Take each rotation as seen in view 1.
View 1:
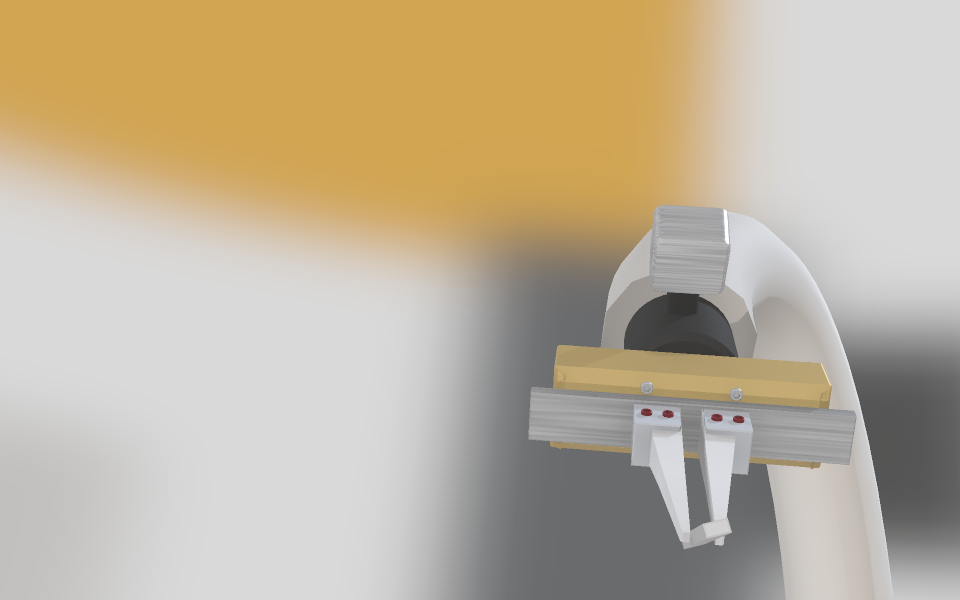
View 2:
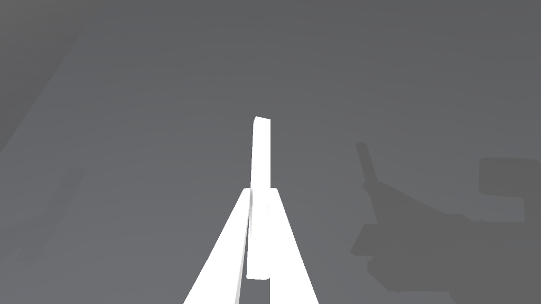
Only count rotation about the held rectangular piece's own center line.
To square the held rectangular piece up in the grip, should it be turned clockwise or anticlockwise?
Clockwise
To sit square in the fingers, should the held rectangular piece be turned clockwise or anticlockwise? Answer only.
Clockwise
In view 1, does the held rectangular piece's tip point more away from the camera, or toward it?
Toward
